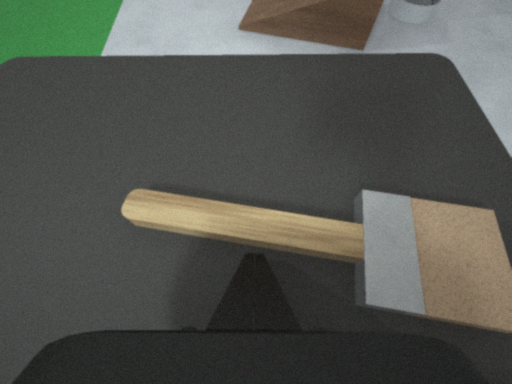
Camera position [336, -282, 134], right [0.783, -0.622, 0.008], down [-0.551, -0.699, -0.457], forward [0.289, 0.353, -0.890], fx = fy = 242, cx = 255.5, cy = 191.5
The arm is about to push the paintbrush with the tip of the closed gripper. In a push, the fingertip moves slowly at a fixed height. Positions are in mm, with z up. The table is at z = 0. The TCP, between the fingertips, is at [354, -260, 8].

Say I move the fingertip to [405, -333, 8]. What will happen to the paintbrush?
It slides, and turns counterclockwise by about 20° (seen from above).

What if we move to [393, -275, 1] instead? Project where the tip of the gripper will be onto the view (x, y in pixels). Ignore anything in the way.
[324, 235]

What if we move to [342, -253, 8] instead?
[227, 259]
